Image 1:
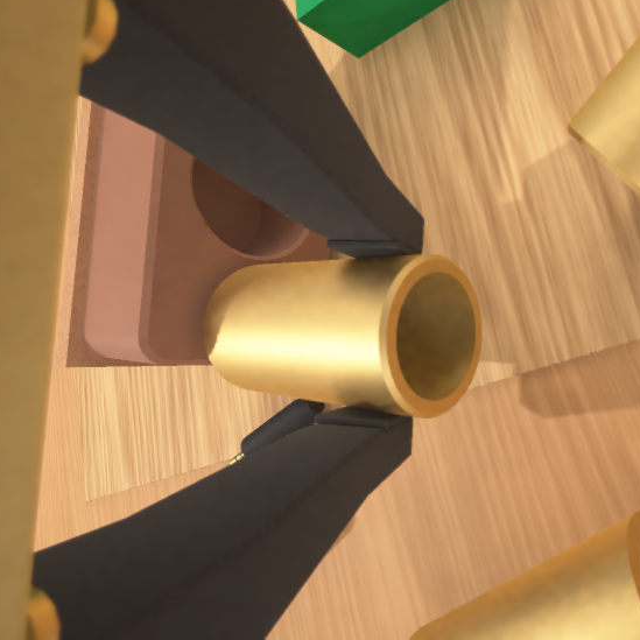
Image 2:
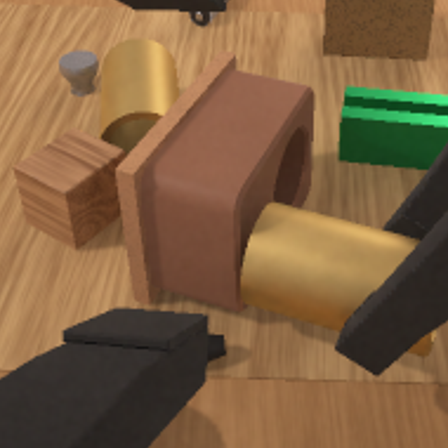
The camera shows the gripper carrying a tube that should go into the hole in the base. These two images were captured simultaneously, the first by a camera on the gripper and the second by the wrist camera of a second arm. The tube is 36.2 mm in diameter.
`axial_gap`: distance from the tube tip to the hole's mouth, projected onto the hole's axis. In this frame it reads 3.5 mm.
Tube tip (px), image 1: (264, 327)
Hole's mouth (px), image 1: (259, 190)
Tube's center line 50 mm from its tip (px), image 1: (394, 333)
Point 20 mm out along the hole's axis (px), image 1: (304, 182)
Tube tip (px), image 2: (261, 252)
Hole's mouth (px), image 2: (291, 176)
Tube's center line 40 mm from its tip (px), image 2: (371, 283)
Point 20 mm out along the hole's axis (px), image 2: (341, 188)
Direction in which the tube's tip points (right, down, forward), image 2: [-0.94, -0.21, 0.26]
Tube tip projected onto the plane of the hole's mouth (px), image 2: (251, 250)
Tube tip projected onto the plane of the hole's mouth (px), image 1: (257, 327)
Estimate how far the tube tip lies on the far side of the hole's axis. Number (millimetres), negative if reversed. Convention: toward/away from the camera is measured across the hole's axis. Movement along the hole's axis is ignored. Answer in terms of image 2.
-26.8
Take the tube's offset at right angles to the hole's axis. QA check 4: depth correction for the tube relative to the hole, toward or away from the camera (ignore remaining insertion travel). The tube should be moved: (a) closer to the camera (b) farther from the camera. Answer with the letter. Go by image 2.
b
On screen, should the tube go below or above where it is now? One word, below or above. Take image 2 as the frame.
above
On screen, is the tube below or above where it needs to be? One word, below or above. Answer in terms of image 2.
below
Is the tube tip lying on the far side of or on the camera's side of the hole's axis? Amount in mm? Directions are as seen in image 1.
Camera's side, 5.9 mm
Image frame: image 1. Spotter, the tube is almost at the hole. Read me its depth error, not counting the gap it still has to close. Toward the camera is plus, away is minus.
+5.9 mm
